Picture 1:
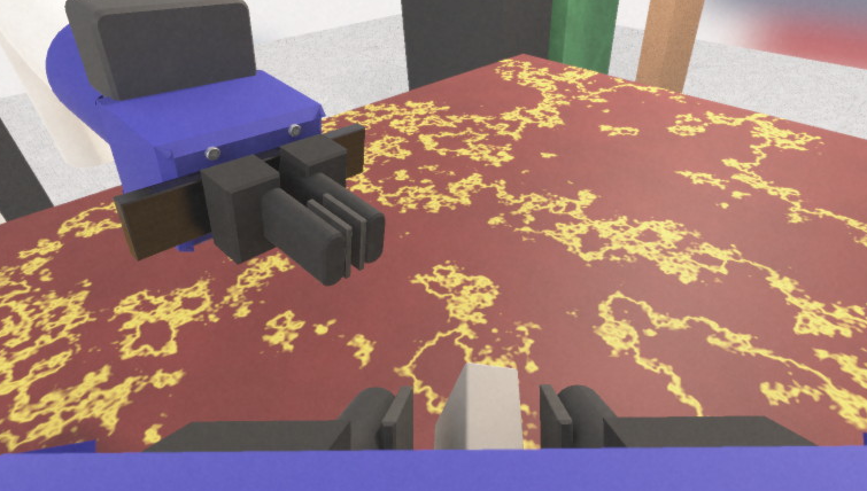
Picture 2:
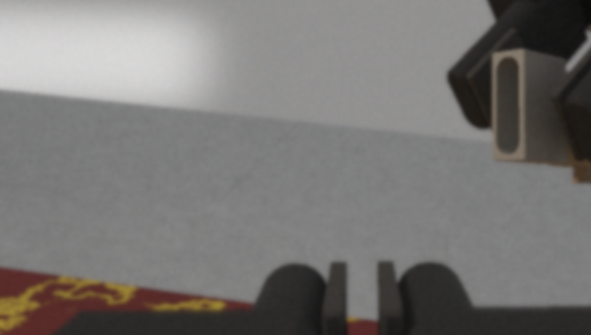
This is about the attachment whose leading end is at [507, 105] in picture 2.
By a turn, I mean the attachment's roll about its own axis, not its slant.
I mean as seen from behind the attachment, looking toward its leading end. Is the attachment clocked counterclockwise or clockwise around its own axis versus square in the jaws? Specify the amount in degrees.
Clockwise, 15°
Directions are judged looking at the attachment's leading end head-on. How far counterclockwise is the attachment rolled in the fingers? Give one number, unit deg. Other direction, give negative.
+15
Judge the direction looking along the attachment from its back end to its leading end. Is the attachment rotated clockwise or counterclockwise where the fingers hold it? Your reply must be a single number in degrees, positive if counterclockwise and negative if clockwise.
-15
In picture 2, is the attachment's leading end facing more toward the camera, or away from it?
Toward
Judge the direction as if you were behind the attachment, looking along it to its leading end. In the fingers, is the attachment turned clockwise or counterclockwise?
Clockwise
